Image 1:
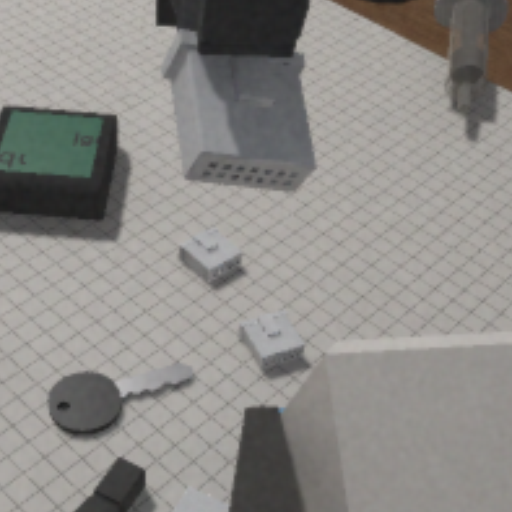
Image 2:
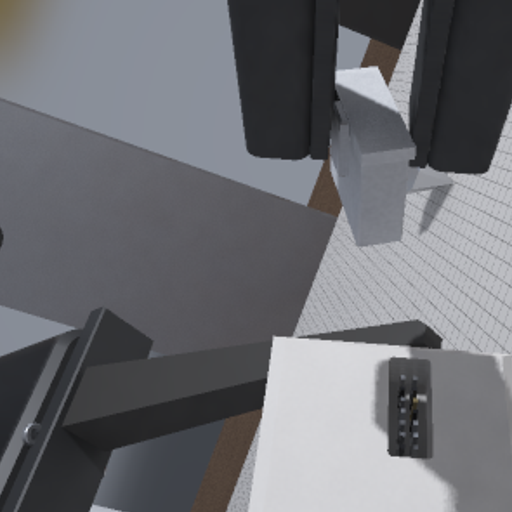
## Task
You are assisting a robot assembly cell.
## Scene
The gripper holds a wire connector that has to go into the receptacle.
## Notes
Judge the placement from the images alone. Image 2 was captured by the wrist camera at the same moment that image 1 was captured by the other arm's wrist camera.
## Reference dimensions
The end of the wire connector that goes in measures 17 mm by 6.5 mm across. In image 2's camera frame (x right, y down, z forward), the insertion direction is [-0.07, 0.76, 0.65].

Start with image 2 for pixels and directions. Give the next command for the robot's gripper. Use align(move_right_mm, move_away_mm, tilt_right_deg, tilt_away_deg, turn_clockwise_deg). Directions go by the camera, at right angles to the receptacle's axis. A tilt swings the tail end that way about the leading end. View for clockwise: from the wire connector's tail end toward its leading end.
align(10.9, -13.6, 2, -2, 17)
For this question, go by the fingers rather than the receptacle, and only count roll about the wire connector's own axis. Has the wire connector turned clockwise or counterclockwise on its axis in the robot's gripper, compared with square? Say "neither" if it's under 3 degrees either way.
counterclockwise
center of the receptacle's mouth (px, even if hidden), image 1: [367, 391]
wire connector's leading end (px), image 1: [251, 174]
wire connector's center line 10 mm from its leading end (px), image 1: [240, 107]
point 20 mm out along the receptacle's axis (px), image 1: [345, 259]
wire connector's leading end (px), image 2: [364, 204]
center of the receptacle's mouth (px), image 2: [410, 405]
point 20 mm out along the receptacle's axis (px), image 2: [425, 324]
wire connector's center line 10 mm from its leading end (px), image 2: [367, 150]
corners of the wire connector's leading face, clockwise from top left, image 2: [329, 170], [371, 164], [402, 242], [357, 249]
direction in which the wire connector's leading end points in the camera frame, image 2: [-0.04, 0.78, 0.62]
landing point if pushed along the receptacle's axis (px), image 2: [352, 323]
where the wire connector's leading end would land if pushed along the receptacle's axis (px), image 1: [277, 375]
